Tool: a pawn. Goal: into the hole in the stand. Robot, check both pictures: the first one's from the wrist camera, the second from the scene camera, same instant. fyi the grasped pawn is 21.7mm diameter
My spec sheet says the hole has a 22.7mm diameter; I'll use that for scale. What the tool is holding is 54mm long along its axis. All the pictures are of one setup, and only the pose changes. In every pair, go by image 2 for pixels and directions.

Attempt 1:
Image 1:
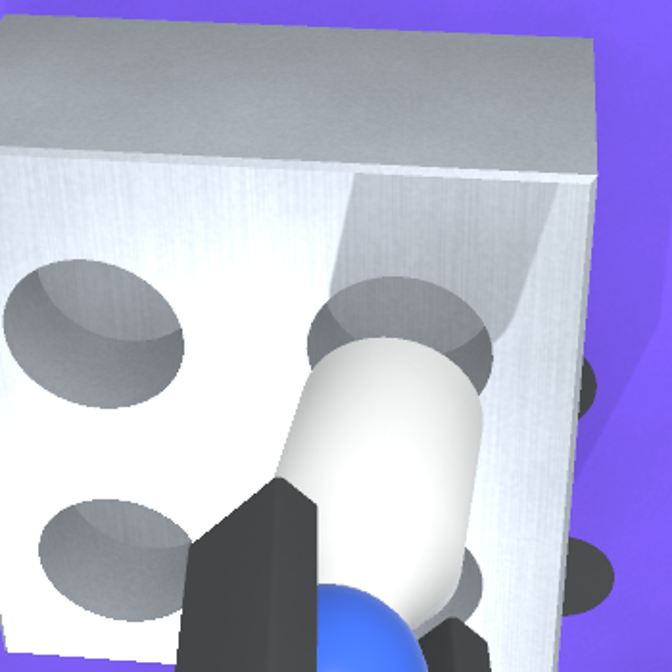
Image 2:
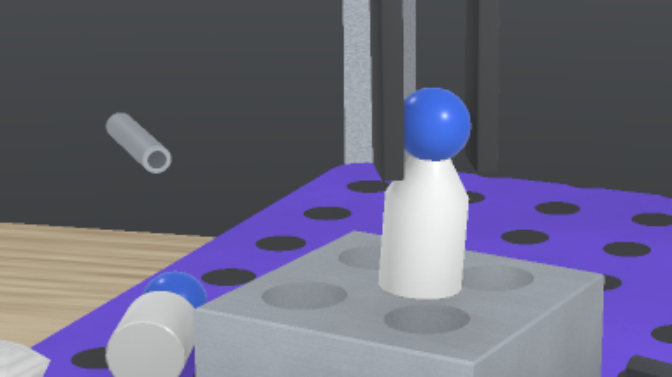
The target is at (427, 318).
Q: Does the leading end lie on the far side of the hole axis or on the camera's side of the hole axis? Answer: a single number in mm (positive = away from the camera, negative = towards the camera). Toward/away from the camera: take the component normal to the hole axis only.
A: 1
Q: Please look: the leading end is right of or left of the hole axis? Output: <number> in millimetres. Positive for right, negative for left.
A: -2
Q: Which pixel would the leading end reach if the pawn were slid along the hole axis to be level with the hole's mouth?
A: (419, 317)
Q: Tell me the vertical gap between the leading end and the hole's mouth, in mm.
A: 8

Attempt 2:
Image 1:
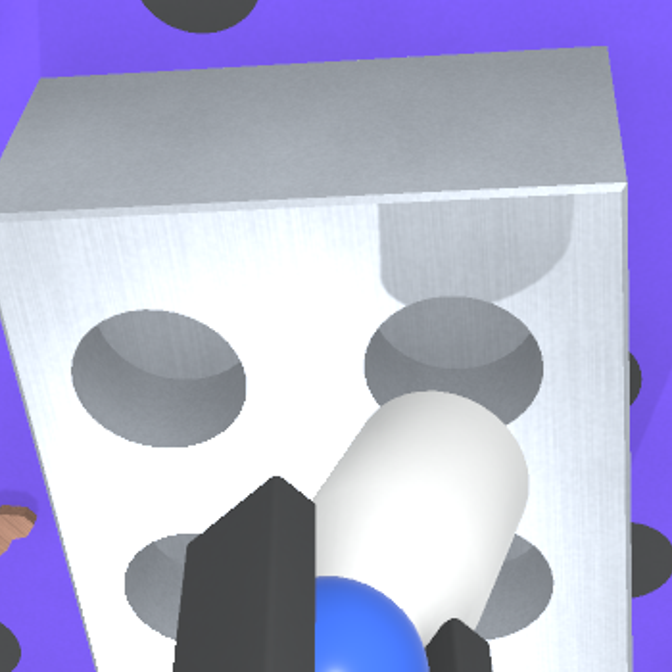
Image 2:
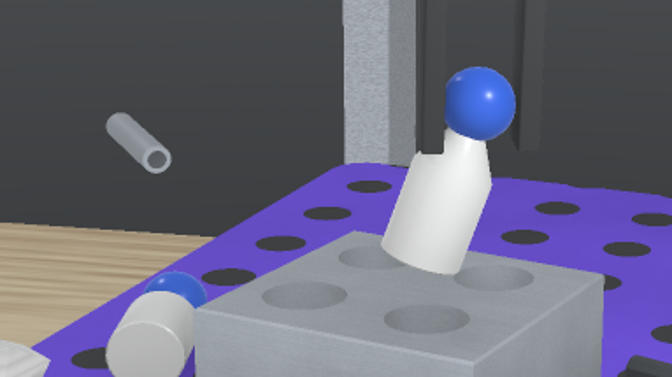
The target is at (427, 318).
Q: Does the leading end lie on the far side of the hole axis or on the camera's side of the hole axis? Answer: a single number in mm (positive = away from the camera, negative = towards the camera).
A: 3
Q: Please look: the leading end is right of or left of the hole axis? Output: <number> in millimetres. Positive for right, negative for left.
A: -2
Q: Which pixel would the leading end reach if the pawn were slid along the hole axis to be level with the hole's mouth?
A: (419, 314)
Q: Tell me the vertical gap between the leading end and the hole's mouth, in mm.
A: 16

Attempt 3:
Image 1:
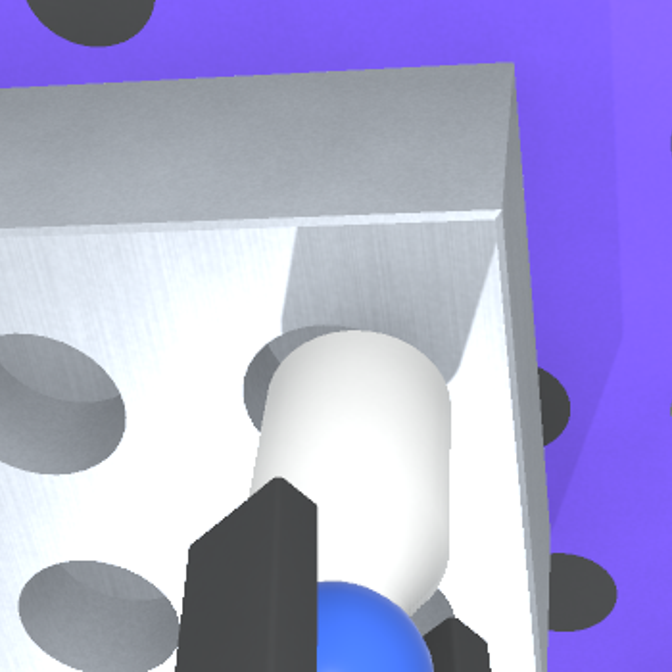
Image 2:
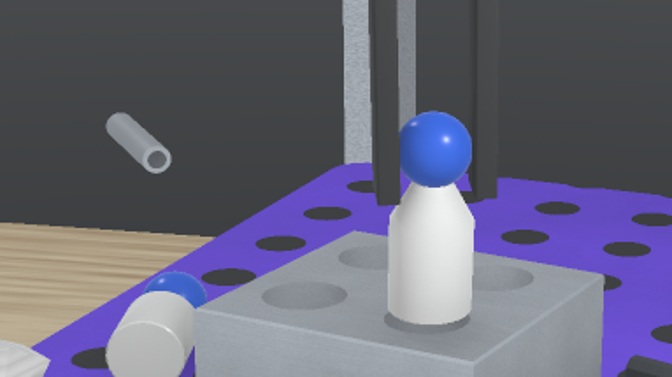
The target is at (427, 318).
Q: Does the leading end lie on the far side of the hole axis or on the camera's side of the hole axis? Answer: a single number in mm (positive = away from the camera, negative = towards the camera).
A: -5
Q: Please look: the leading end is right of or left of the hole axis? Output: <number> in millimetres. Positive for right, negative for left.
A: 1
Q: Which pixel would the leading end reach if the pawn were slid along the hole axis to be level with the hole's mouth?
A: (429, 325)
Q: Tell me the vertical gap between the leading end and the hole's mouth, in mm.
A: 5

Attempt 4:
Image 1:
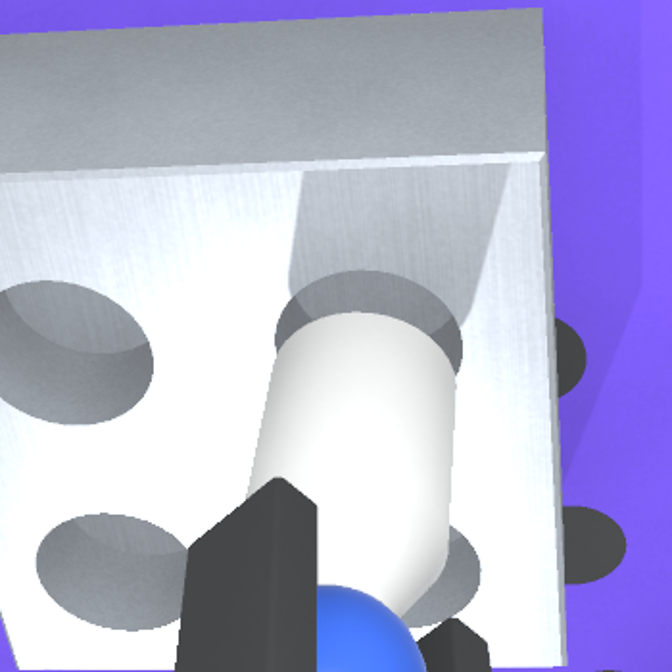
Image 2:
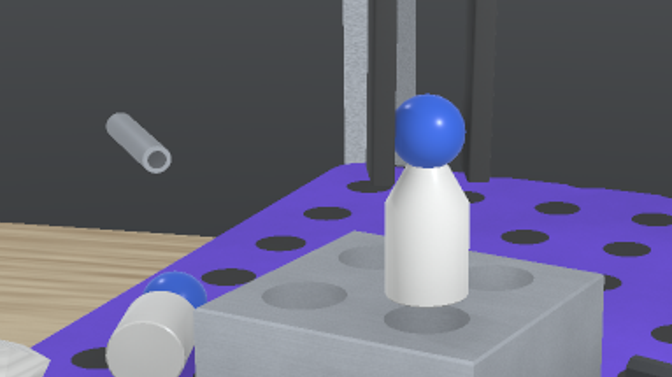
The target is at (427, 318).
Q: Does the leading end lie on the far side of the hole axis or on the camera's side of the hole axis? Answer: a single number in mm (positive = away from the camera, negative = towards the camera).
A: 0
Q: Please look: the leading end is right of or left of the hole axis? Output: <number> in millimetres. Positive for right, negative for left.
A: 0
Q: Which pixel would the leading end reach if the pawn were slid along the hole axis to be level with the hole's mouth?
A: (427, 318)
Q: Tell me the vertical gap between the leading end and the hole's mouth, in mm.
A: 7

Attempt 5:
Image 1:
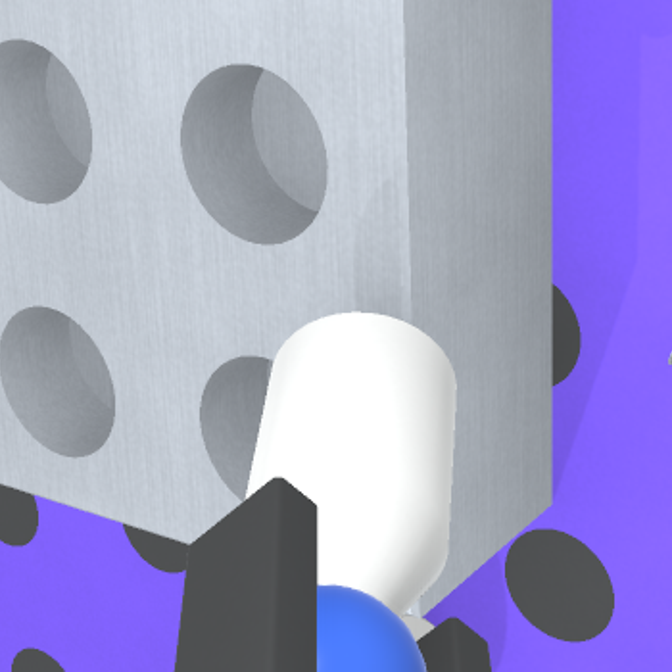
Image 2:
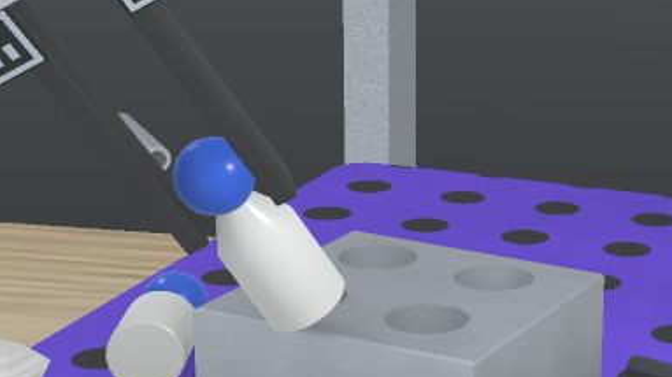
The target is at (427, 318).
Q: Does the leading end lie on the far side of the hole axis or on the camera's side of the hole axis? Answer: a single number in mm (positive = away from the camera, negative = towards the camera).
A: -5
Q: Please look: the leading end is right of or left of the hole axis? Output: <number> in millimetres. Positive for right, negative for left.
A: -30
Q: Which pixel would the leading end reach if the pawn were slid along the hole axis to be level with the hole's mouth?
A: (308, 327)
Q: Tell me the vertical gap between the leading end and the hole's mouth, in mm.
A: 7
